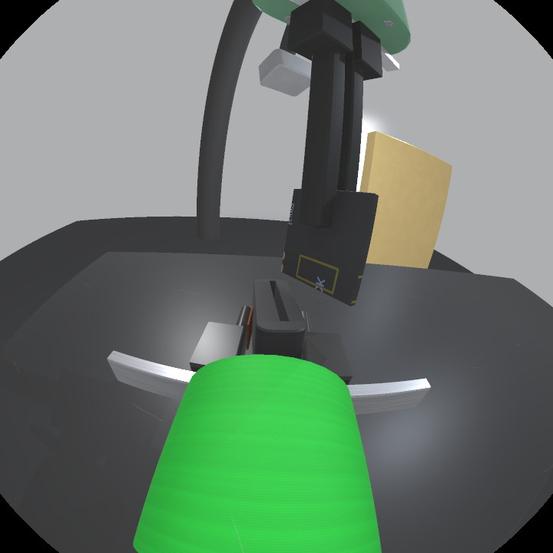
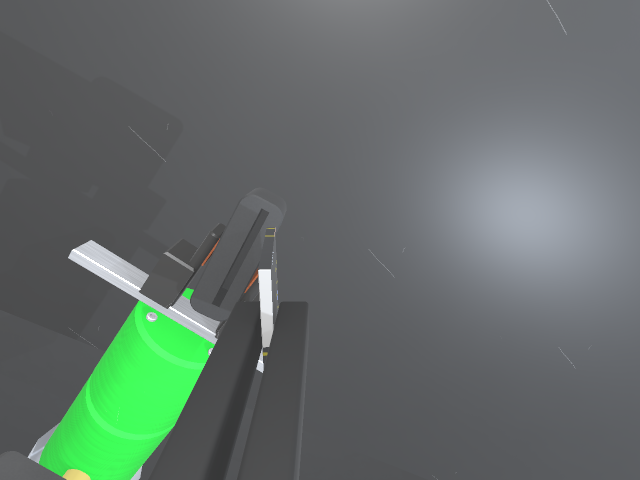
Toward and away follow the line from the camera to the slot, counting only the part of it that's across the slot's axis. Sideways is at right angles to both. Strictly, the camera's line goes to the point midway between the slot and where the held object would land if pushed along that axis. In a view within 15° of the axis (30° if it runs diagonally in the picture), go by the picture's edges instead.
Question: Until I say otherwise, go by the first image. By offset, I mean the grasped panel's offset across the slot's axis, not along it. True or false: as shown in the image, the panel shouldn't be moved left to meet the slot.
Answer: False
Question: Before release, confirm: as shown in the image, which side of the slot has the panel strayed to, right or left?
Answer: Right
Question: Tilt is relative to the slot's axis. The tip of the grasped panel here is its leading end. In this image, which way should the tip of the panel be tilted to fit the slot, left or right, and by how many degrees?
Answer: Right, 4 degrees
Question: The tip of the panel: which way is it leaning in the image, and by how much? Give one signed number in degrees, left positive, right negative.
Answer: 4°
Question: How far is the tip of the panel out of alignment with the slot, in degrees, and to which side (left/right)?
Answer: 4 degrees, left
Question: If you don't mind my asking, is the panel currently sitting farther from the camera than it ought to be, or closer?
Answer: farther
